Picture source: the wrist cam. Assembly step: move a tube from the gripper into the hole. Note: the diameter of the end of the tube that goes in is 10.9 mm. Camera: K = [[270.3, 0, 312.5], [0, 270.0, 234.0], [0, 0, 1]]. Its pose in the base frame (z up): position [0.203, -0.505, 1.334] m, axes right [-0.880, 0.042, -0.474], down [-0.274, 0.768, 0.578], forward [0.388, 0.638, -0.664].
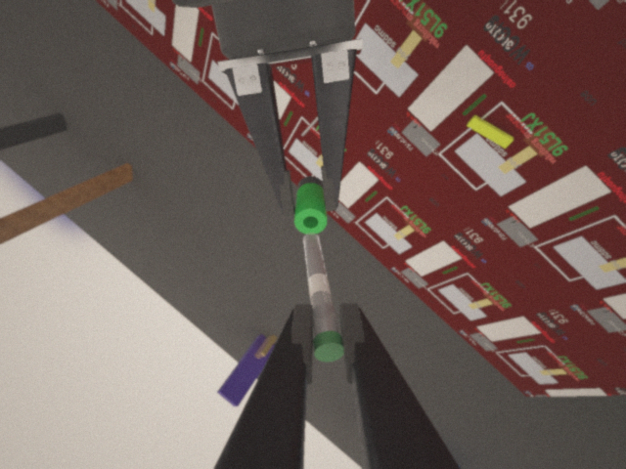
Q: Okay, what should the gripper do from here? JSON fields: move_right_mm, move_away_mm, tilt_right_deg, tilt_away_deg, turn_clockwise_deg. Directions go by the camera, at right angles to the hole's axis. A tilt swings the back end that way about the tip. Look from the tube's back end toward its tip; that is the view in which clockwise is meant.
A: {"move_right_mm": -0.4, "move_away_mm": 6.8, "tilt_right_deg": -5, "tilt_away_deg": 7, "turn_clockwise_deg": 0}

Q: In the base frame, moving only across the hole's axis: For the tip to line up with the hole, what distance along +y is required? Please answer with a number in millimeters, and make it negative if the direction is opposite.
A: 6.8

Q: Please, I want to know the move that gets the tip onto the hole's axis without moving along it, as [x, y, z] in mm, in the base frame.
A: [0.7, 6.8, 0.4]

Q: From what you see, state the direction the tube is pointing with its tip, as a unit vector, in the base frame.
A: [0.56, 0.12, -0.82]
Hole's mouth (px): (310, 222)
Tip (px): (311, 238)
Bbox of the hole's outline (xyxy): [302, 216, 318, 228]
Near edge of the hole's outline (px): (310, 216)
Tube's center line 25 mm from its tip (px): (314, 259)
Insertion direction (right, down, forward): [0.00, -0.64, 0.77]
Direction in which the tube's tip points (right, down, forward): [-0.09, -0.53, 0.84]
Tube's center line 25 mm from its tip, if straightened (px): (310, 263)
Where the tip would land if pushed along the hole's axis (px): (311, 215)
